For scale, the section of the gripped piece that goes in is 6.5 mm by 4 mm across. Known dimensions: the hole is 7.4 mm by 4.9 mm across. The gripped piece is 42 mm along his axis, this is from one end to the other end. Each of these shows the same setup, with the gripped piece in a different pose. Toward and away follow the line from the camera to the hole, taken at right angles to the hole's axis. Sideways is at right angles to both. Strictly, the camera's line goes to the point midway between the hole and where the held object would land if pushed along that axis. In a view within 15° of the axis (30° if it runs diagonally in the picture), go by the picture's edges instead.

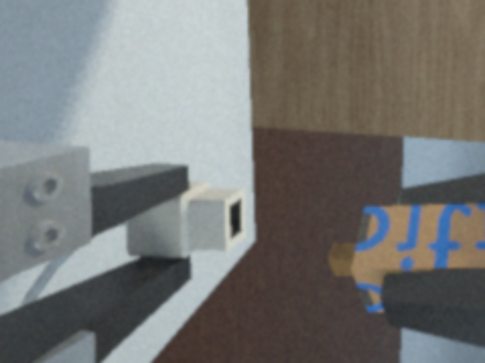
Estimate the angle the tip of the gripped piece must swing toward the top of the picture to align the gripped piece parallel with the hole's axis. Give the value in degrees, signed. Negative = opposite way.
2
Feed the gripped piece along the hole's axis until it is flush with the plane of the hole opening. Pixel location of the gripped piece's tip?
(238, 257)

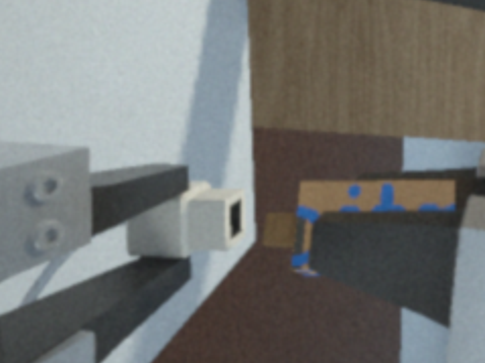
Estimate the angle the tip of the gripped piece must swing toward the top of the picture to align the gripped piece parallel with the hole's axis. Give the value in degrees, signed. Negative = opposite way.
2
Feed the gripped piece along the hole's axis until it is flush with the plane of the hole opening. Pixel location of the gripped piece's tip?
(223, 229)

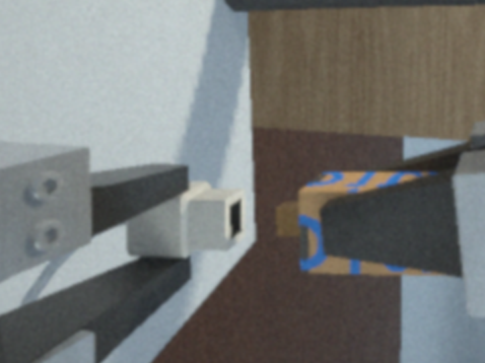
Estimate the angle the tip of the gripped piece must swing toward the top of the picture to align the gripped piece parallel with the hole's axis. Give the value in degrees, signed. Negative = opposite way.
0
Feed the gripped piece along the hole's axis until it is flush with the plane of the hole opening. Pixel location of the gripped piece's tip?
(235, 218)

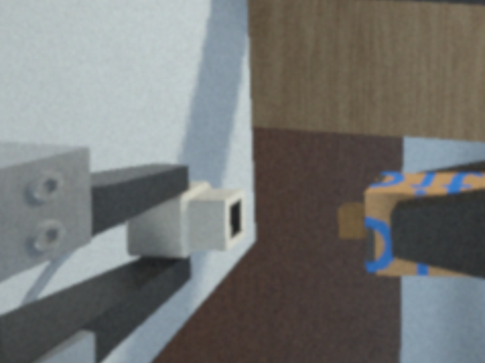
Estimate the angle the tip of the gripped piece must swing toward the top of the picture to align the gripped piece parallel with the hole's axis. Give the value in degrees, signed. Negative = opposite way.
0
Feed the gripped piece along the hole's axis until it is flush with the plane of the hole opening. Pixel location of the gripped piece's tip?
(235, 218)

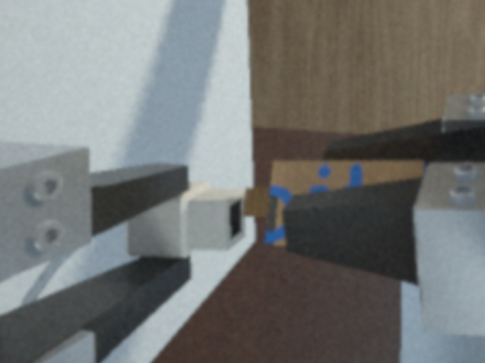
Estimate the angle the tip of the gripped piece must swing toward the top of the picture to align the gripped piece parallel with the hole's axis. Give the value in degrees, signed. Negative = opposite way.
0
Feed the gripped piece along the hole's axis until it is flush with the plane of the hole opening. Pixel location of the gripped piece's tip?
(234, 201)

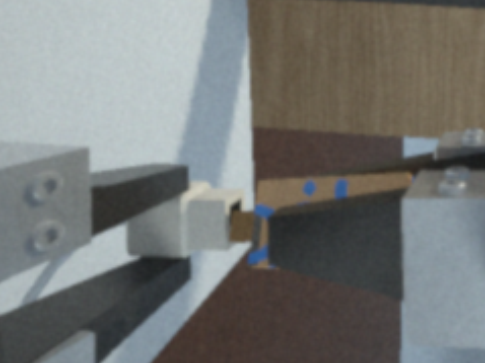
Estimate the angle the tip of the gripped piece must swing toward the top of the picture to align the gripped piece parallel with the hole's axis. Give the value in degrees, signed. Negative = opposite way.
3
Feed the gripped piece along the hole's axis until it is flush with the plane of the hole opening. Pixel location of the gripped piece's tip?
(228, 227)
